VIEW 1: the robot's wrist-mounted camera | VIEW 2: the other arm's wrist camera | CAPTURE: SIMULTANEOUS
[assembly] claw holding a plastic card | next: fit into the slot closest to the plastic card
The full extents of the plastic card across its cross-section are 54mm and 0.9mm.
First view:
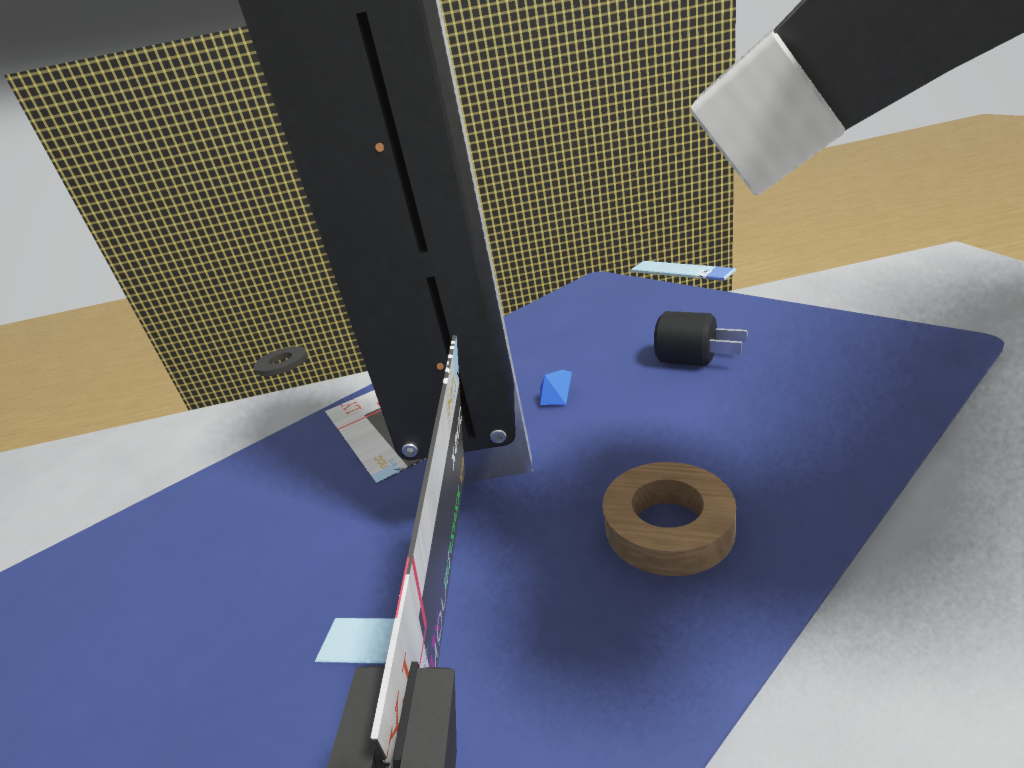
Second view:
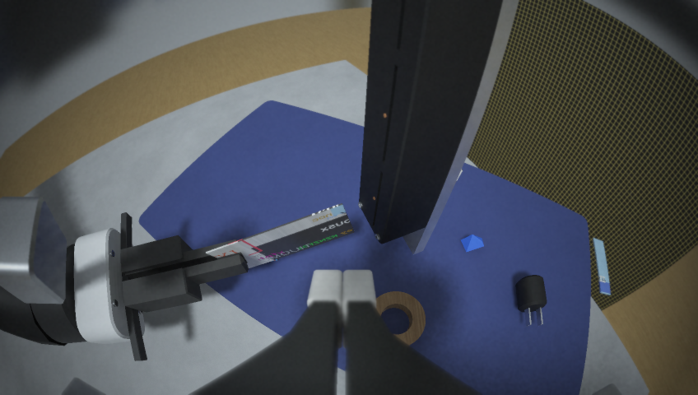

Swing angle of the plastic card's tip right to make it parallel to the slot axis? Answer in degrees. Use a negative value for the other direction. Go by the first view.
-1
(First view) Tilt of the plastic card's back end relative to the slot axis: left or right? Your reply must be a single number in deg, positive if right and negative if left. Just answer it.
-1
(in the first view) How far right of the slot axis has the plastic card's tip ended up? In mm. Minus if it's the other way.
3.8
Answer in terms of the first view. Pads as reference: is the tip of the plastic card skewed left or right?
Right
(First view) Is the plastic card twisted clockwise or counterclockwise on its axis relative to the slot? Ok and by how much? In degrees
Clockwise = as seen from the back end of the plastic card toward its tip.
Clockwise, 12°
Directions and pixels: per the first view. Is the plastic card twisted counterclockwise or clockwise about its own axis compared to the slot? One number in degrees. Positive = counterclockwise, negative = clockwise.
-12
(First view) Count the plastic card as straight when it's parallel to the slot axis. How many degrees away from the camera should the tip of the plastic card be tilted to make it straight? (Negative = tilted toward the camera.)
14°
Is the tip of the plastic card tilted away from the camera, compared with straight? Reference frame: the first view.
No
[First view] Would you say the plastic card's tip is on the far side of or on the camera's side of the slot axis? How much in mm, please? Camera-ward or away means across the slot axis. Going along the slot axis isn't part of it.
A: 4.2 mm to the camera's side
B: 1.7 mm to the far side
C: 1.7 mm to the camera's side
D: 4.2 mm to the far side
D
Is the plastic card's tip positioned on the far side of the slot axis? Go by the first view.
Yes
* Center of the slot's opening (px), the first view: (453, 364)
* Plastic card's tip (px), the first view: (459, 411)
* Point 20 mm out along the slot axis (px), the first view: (447, 397)
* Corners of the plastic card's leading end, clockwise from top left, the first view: (453, 339), (456, 339), (464, 469), (461, 469)
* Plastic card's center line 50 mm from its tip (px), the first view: (431, 581)
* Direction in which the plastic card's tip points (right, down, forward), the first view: [0.05, -0.68, 0.73]
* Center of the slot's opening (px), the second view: (377, 202)
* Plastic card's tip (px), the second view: (349, 219)
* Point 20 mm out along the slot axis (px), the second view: (347, 212)
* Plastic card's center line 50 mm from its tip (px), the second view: (275, 245)
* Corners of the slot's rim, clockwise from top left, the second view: (380, 170), (382, 173), (373, 228), (372, 225)
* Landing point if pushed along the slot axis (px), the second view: (377, 210)
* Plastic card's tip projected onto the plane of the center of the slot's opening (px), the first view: (463, 377)
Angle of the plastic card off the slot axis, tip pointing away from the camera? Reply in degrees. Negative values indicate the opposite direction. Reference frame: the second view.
-14
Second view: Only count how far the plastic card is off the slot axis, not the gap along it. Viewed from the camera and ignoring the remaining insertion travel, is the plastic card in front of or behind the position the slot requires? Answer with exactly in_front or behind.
behind
